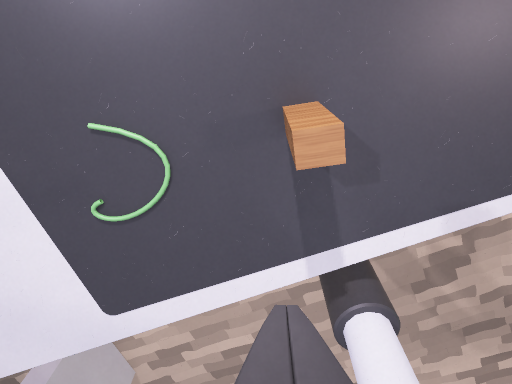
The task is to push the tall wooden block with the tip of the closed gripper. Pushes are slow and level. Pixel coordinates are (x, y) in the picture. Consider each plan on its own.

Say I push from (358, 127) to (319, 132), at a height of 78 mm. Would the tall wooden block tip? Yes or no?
Yes

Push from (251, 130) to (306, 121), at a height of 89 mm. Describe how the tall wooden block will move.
It starts to tip over.
